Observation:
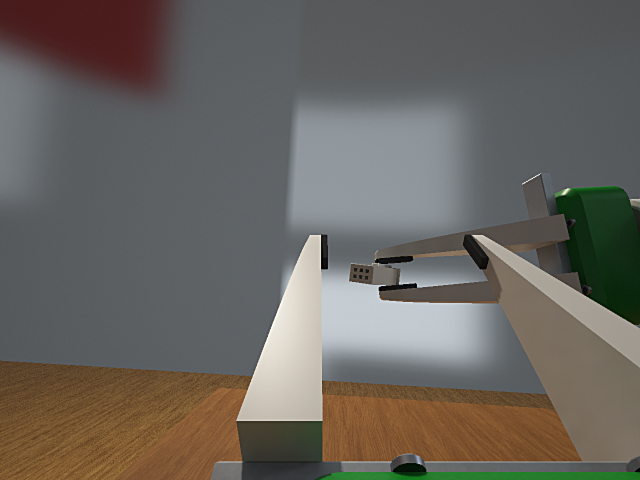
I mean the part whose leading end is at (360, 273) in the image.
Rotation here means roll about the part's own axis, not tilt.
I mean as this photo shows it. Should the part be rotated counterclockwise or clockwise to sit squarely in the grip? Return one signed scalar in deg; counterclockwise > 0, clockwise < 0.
+15

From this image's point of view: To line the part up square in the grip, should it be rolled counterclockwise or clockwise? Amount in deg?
Counterclockwise, 15°

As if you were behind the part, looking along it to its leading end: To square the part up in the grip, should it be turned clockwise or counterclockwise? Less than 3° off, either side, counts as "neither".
Clockwise
